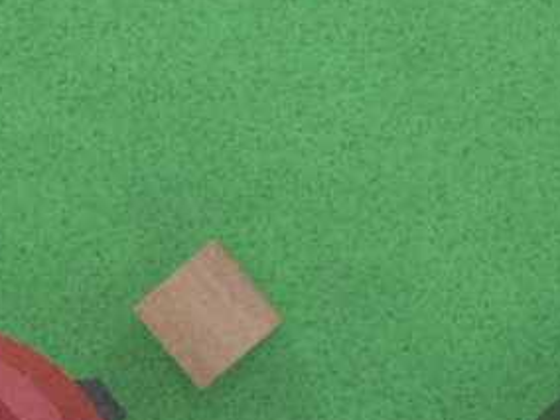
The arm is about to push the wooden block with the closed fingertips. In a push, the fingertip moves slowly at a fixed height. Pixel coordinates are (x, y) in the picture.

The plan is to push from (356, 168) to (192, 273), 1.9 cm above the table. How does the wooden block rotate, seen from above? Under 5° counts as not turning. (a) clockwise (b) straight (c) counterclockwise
c
